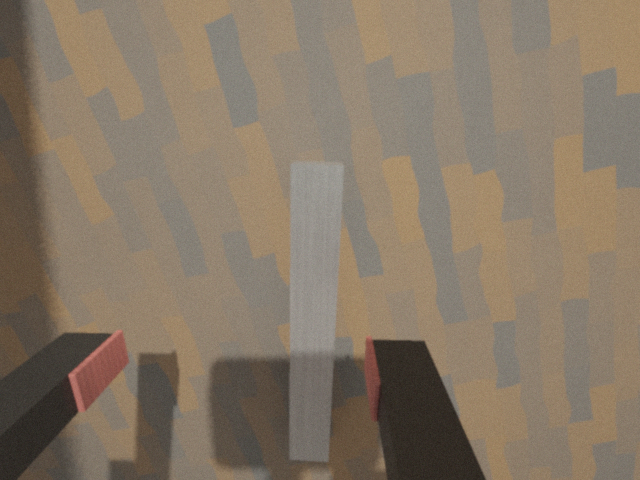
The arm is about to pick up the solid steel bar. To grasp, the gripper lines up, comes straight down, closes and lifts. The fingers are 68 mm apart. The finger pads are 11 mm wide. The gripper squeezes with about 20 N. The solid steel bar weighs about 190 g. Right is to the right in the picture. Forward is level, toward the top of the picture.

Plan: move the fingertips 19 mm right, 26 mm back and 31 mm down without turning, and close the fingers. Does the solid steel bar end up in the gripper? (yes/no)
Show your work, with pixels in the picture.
Open fingertips: (231, 355) and (402, 359)
Their height above the table: 5 mm
Way in: clear.
The fingers overlap it by 8 mm from their tips.
Width at the pads: 15 mm
Once gripped, the pads press on it head-on.
Weight: about 190 g
Center of mass: (313, 326), 15 mm horizontally from the middle of where it's gripped
The pads can hold that.
Answer: yes

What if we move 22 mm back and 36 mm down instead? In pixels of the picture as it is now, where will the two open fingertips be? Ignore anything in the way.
(189, 338) and (355, 341)

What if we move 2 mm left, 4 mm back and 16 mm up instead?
(81, 399) and (360, 408)
